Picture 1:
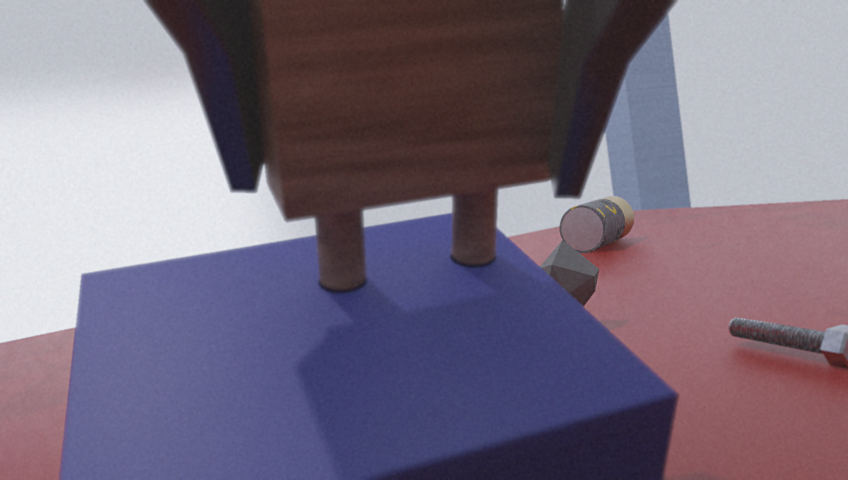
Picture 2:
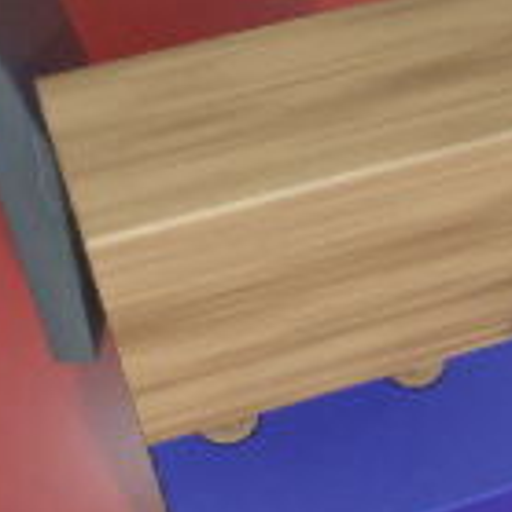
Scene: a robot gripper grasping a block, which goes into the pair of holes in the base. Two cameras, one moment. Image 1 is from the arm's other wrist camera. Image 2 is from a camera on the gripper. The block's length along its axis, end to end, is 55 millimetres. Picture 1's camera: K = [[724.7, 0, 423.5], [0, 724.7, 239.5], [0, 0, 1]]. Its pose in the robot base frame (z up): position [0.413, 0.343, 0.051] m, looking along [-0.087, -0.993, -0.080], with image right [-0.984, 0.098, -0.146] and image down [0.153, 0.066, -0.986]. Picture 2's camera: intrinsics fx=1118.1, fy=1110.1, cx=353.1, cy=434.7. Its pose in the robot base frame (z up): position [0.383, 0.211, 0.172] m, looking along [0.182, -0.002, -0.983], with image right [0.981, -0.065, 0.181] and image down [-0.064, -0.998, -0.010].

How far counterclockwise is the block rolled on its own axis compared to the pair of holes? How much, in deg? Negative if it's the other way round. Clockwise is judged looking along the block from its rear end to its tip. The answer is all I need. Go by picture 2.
0
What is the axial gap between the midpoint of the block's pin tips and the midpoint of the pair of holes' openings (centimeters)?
0.0 cm
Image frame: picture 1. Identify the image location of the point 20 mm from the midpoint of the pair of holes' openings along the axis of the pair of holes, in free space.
(407, 161)
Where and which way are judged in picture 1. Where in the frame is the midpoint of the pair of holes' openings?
(409, 268)
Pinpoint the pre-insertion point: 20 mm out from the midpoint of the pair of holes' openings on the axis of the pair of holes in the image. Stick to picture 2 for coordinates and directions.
(326, 308)
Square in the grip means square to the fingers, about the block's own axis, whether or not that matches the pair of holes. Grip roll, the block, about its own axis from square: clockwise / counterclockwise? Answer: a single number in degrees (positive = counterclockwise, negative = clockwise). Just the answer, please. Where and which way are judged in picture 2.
20
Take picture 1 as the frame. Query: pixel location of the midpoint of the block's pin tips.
(410, 267)
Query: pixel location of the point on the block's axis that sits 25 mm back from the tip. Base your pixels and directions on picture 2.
(327, 284)
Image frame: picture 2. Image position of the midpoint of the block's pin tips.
(320, 386)
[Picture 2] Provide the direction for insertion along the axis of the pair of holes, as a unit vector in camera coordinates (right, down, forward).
[-0.05, 0.38, 0.92]
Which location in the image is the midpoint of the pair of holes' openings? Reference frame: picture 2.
(321, 387)
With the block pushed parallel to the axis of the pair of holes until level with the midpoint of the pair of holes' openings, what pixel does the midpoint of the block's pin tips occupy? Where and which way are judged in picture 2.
(320, 387)
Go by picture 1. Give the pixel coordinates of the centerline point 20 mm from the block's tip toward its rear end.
(408, 160)
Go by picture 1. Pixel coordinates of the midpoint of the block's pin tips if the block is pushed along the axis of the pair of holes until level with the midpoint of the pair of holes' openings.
(410, 268)
